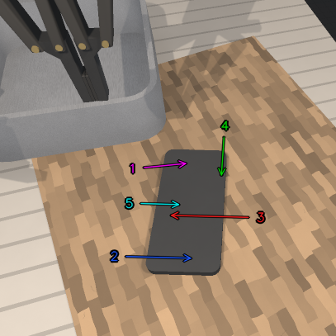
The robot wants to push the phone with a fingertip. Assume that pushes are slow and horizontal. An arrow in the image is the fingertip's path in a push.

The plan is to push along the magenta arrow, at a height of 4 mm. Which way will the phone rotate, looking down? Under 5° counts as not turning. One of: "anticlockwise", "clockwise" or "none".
clockwise
